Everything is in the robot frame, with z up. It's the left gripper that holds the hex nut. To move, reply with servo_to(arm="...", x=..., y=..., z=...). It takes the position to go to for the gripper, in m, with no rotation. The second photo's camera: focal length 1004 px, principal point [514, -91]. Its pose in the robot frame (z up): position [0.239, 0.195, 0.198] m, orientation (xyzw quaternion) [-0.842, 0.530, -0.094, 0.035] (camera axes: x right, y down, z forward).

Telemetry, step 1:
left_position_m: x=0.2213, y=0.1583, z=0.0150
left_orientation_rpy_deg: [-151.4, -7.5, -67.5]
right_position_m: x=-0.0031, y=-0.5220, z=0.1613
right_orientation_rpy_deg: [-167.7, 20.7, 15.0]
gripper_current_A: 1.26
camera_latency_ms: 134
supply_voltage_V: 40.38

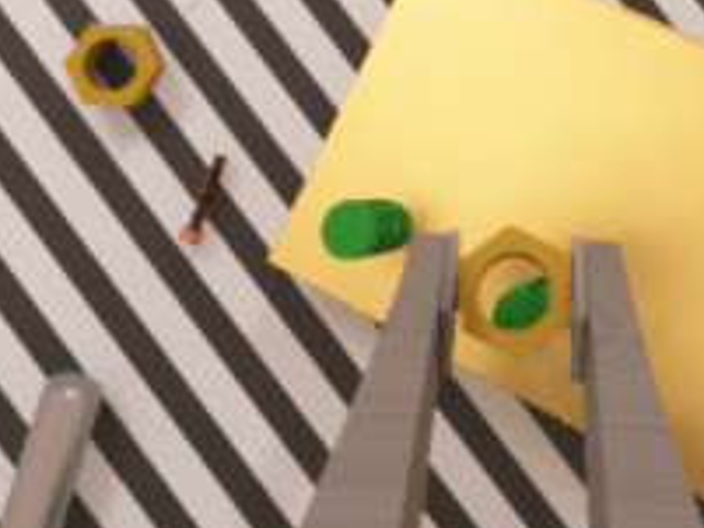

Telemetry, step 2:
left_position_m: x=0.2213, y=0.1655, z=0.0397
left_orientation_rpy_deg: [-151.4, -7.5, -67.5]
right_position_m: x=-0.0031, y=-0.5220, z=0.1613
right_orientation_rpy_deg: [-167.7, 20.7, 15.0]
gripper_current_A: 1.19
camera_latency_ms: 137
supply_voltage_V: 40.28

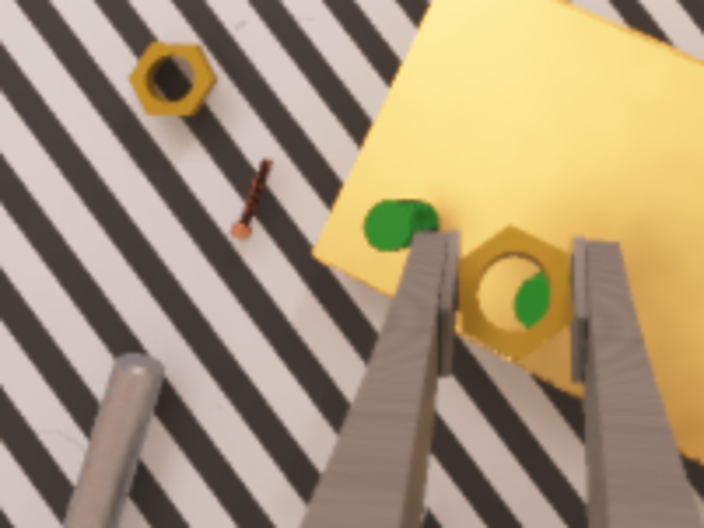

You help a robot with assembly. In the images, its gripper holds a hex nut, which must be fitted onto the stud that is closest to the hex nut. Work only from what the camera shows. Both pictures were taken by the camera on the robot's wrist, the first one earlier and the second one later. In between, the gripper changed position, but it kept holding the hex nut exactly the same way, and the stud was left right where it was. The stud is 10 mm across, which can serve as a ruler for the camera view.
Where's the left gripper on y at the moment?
0.1655
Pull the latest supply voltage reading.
40.28 V
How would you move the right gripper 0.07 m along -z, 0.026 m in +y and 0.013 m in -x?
servo_to(arm="right", x=-0.0161, y=-0.4960, z=0.0913)
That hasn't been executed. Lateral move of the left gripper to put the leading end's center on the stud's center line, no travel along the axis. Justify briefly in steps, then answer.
Now at x=0.2213, y=0.1655, z=0.0397
Move by x=-0.0044, y=-0.0017, z=0.0005
x: 0.2213 - 0.0044 = 0.2169
y: 0.1655 - 0.0017 = 0.1638
z: 0.0397 + 0.0005 = 0.0402
=> servo_to(arm="left", x=0.2169, y=0.1638, z=0.0402)
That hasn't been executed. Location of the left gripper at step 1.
x=0.2213, y=0.1583, z=0.0150
